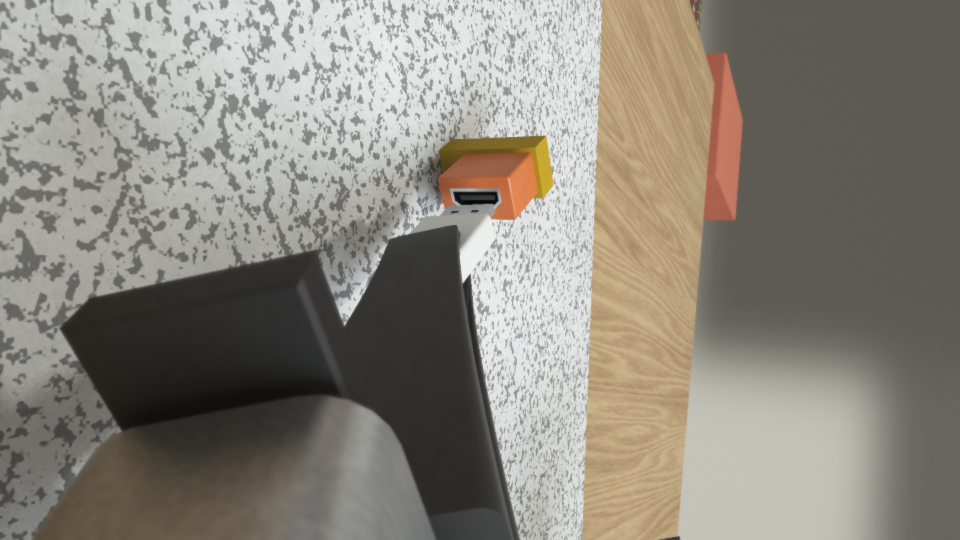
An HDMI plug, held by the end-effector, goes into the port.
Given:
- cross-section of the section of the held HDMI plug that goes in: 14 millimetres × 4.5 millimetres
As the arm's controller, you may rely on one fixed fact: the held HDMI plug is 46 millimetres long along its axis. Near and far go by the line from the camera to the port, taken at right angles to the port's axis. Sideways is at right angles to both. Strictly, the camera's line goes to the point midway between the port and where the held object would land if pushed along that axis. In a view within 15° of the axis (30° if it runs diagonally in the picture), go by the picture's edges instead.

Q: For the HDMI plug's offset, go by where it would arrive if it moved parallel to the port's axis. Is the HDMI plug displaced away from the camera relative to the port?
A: No

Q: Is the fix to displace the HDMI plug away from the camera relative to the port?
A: Yes

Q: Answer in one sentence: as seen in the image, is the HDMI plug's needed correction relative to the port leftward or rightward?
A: Its needed correction is leftward.

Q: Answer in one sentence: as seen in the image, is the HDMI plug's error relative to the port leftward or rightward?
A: Its error is rightward.

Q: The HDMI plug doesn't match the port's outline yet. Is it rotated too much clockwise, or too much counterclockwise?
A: It's rotated too much counterclockwise.

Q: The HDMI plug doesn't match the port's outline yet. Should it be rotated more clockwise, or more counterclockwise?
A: It should be rotated more clockwise.
